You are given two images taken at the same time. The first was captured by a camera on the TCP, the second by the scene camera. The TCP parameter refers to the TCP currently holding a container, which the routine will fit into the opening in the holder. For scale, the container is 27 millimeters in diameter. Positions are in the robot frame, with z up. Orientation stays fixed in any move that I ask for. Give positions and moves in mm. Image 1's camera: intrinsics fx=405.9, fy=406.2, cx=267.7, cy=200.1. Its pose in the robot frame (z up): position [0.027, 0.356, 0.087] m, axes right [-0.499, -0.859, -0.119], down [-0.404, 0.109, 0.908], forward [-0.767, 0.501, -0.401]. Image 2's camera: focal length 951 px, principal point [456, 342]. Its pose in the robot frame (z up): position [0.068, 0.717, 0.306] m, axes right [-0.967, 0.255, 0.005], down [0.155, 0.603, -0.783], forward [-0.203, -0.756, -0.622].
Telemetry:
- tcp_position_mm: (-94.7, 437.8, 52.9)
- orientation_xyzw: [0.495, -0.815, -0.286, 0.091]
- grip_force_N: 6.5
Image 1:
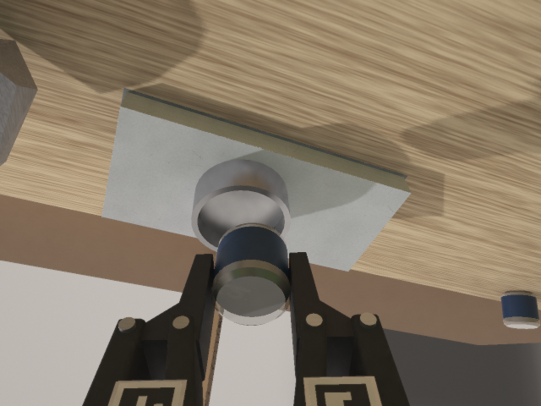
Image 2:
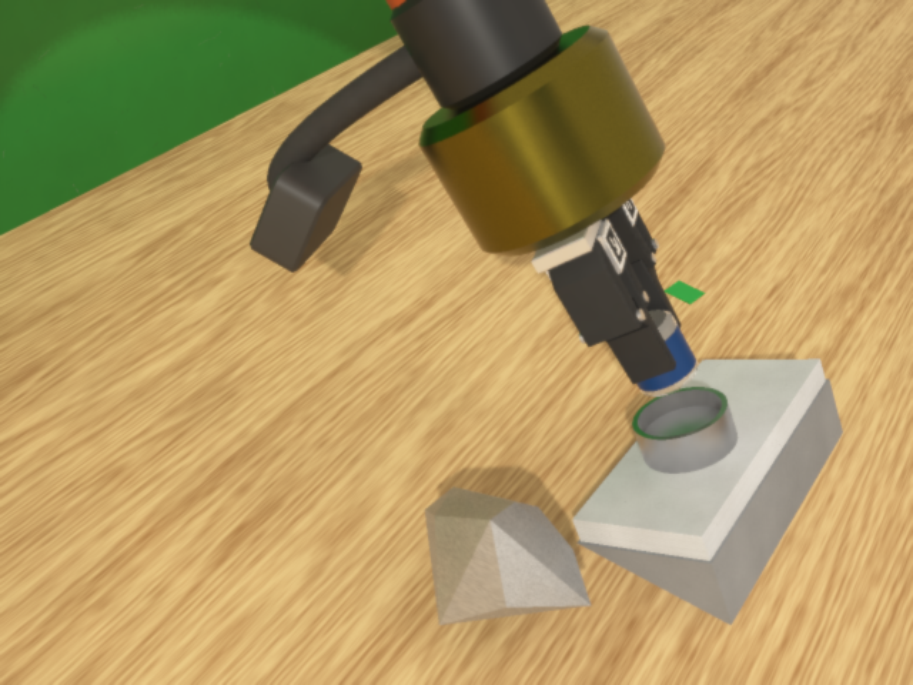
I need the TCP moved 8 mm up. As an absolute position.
(-94.7, 437.8, 60.9)
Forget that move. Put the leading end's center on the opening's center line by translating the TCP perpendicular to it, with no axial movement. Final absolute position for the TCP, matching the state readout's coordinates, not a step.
(-92.5, 441.6, 53.7)
